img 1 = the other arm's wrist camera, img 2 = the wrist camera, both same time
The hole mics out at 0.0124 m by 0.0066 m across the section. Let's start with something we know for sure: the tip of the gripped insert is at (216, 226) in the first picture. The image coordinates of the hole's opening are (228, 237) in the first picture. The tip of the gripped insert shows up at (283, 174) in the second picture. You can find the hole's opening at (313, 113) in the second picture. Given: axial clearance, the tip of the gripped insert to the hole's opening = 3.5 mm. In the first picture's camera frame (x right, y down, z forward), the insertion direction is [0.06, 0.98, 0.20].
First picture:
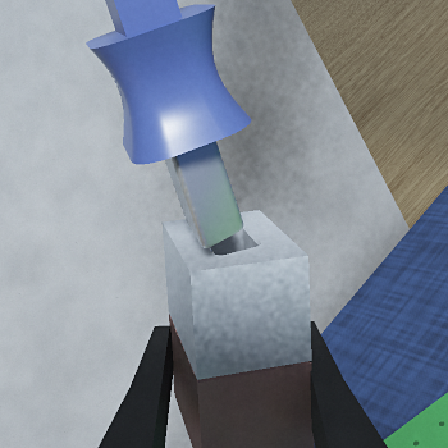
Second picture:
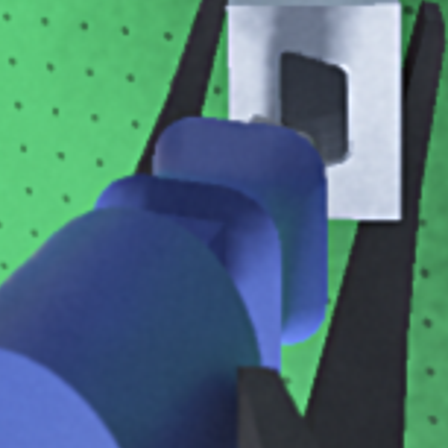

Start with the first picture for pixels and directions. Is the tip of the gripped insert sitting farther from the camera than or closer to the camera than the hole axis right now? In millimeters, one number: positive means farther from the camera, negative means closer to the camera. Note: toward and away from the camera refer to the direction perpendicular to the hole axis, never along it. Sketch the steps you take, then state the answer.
The first picture: leading end at (216, 226), hole at (228, 237)
The second picture: leading end at (283, 174), hole at (313, 113)
Let g be the gap along the axis, d the offset away from the first picture's camera, and s the offset to the right in the first picture
s ≈ -1.7 mm
In the first picture it looks 1.5 mm out along the axis: 0.94 g + 0.33 d = 1.5
In the second picture it looks 5.9 mm out along the axis: 0.33 g - 0.92 d + 0.22 s = 5.9
Solving: g = 3.5 mm, d = -5.5 mm
Answer: -5.5
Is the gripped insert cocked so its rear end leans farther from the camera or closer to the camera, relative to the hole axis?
Closer
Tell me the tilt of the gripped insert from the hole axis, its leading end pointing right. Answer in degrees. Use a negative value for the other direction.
15
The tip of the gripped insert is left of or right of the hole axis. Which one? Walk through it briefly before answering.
Leading end at (216, 226), hole at (228, 237)
Gap along the axis ≈ 3.5 mm
Pushed straight in, it lands at (217, 251)
Its miss has a component of 12.0 px left
Scale that way ≈ 7.13 px/mm
Offset = 12.0 / 7.13 = 1.7 mm
Answer: Left
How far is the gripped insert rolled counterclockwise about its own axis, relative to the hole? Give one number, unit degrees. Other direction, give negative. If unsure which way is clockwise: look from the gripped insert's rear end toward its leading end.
-1
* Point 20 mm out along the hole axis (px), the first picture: (221, 100)
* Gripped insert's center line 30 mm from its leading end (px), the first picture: (142, 13)
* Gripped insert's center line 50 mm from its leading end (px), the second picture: (82, 428)
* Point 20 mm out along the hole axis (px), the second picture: (315, 191)
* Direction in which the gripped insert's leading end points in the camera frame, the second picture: [0.48, -0.24, 0.84]
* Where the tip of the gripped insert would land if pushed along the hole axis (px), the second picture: (283, 161)
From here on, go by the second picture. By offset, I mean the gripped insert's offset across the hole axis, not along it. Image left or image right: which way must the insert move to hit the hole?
Image right
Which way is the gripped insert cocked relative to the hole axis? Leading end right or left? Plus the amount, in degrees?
Right, 15°
